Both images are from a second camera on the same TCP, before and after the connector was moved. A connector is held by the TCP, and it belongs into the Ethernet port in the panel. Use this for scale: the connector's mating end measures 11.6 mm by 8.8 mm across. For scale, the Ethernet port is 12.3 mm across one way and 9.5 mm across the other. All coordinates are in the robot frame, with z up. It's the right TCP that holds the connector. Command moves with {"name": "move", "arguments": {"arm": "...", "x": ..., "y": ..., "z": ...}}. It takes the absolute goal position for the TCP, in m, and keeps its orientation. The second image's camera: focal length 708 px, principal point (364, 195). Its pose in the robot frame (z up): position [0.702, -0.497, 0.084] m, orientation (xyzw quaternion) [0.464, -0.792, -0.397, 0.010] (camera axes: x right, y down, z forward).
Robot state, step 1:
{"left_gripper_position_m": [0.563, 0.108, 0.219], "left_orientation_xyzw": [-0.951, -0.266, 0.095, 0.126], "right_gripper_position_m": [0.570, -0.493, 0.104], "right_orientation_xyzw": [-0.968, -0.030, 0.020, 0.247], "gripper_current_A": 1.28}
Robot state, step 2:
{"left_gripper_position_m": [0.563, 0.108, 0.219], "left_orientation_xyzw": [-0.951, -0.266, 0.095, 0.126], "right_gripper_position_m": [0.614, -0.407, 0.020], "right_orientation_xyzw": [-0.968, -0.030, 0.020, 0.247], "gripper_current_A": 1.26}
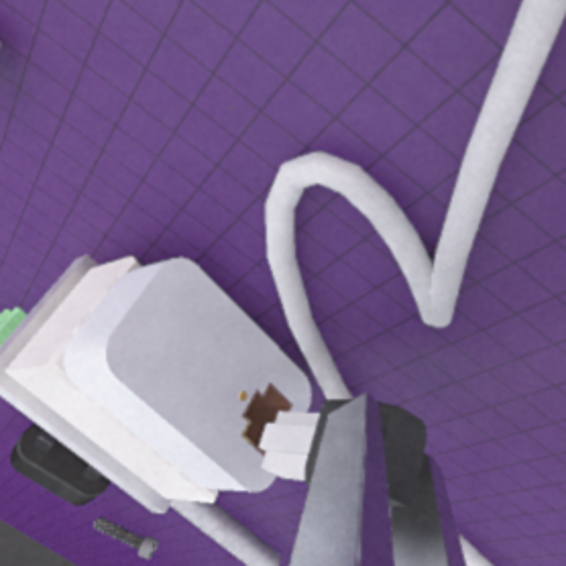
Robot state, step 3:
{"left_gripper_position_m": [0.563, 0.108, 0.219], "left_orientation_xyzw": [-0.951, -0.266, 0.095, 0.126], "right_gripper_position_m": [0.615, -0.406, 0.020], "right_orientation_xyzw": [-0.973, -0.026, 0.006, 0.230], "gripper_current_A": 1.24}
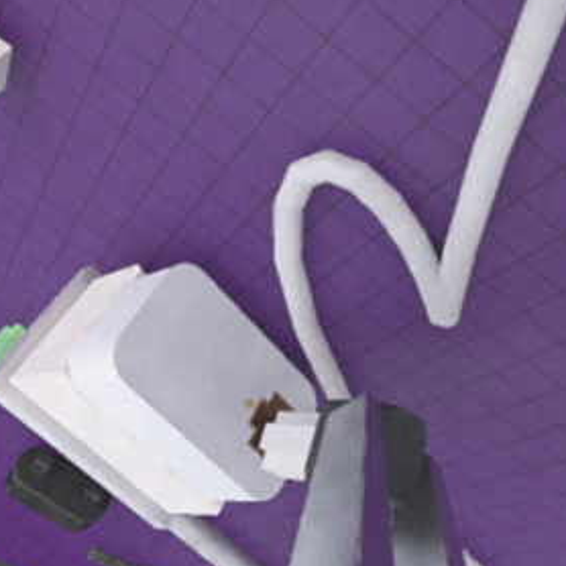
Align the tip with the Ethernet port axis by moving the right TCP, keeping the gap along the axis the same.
{"name": "move", "arguments": {"arm": "right", "x": 0.615, "y": -0.406, "z": 0.016}}

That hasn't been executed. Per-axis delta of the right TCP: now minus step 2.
[0.001, 0.001, 0.000]

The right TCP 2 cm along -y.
{"name": "move", "arguments": {"arm": "right", "x": 0.615, "y": -0.426, "z": 0.020}}
